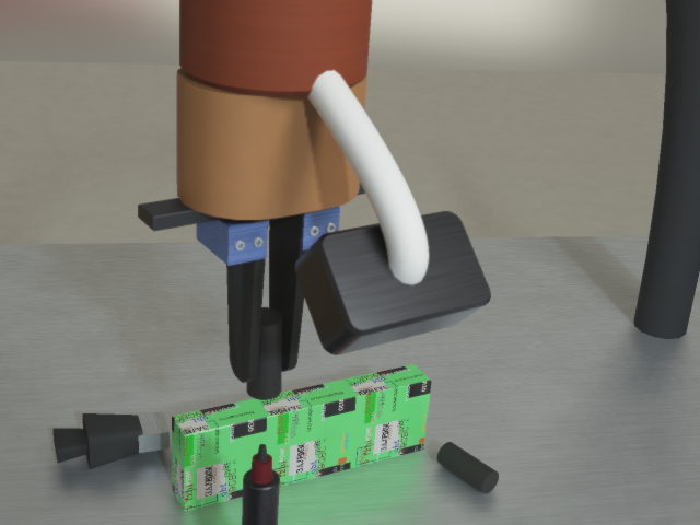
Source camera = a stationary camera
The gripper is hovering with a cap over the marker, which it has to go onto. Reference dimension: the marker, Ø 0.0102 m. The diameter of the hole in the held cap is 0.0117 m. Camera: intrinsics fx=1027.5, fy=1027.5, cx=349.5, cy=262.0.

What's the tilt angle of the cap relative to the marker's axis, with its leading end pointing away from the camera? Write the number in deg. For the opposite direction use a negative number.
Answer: +3

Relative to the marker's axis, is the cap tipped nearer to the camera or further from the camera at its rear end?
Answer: Nearer

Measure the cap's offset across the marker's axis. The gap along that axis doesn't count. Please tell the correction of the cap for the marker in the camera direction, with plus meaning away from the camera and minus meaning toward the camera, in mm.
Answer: -3 mm

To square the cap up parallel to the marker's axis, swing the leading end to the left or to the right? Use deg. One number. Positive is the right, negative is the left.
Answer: -1
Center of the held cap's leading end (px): (264, 390)
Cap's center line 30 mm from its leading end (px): (264, 332)
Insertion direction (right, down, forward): [-0.07, 0.90, 0.42]
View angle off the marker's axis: 55°
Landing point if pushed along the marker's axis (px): (262, 442)
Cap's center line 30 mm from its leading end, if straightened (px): (266, 330)
